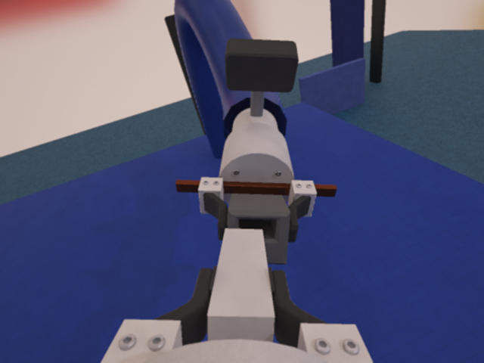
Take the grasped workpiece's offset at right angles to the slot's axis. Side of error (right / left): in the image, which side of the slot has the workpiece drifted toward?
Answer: Left
